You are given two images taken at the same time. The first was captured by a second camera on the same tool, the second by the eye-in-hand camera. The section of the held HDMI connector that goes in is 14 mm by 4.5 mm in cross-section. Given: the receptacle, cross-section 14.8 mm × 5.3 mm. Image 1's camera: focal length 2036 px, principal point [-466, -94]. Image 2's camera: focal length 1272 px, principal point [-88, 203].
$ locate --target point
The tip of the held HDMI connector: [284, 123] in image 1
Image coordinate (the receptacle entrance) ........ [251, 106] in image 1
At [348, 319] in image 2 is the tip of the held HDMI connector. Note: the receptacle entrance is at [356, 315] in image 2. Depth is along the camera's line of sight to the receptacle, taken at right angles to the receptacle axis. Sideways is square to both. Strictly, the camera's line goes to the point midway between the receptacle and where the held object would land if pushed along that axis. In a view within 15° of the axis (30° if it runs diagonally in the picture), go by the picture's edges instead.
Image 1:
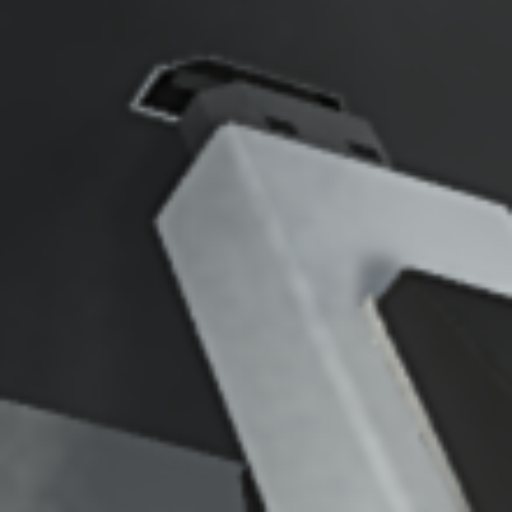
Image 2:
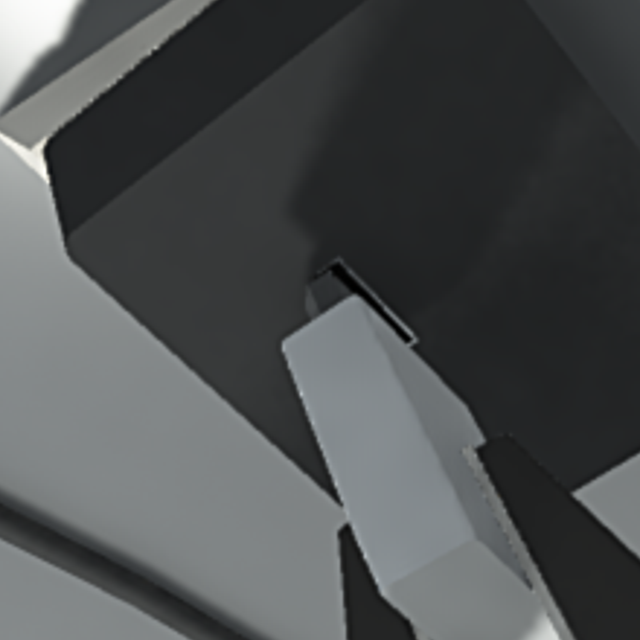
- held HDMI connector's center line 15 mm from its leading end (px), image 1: [361, 276]
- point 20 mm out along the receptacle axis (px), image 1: [343, 321]
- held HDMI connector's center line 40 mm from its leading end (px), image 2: [492, 625]
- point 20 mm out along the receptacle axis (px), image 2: [425, 438]
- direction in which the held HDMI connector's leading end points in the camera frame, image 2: [0.00, -0.54, 0.84]
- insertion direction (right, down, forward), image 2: [-0.03, -0.51, 0.86]
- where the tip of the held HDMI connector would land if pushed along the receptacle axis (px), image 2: [343, 309]
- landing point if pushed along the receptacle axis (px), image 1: [277, 105]
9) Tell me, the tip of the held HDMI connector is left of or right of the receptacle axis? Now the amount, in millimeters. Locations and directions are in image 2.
left, 1 mm
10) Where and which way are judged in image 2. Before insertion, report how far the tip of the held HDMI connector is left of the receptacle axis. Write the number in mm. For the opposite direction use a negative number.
1
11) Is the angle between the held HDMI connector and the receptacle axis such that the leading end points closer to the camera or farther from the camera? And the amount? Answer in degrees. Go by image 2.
closer, 0.6°
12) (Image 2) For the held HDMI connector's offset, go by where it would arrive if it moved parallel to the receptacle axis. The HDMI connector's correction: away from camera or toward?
Away from the camera.
